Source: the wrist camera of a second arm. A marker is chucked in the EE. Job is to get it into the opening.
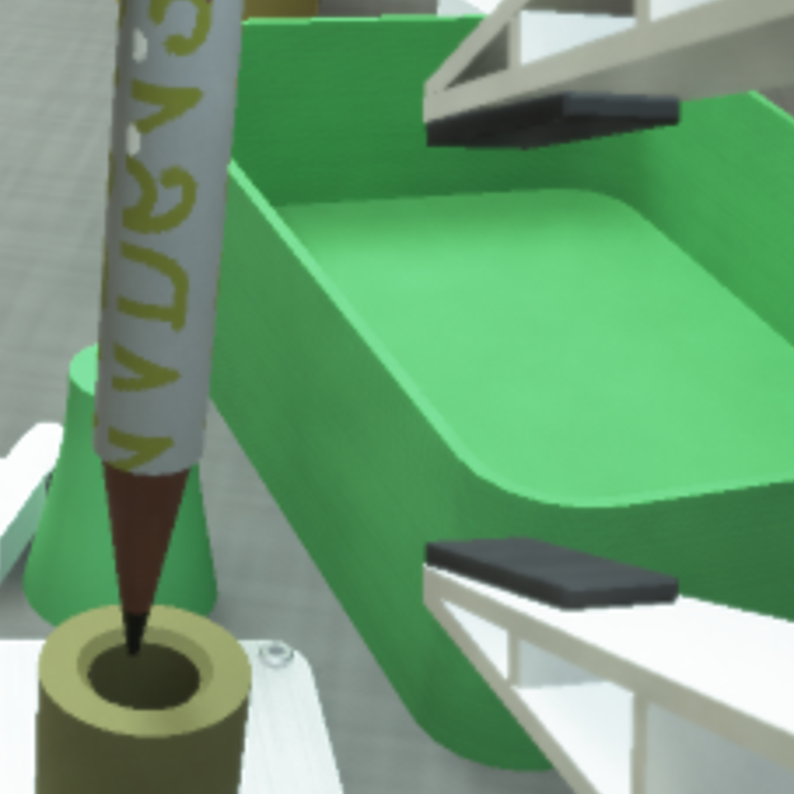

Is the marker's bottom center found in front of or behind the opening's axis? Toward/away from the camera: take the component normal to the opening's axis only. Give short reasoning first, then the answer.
Bottom at (132, 653), opening at (144, 667)
Gap along the axis ≈ 0.2 mm
Pushed straight in, it lands at (132, 654)
Its miss has a component of 11.8 px away from the viewer
Scale that way ≈ 4.55 px/mm
Offset = 11.8 / 4.55 = 2.6 mm
Answer: Behind
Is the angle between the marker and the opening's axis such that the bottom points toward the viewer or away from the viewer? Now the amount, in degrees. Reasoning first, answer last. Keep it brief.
If it were straight, the marker would be seen about 52° from end-on
It's seen about 52° from end-on
Its tail end leans 52 - 52 = 0°
Answer: 0°
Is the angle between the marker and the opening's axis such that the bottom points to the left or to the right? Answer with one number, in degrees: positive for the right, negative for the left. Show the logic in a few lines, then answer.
Bottom at (132, 653)
50 mm back along its center line: (156, 326)
If it were straight, that would be at (155, 325)
The difference has a component of 1.5 px to the right
At about 8.26 px/mm, that's 1.5 / 8.26 = 0.2 mm
Its tail end leans asin(0.2 / 50) = 0° that way
Answer: 0
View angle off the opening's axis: 52°
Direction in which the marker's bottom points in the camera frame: [-0.09, 0.89, 0.45]
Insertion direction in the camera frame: [-0.09, 0.89, 0.45]
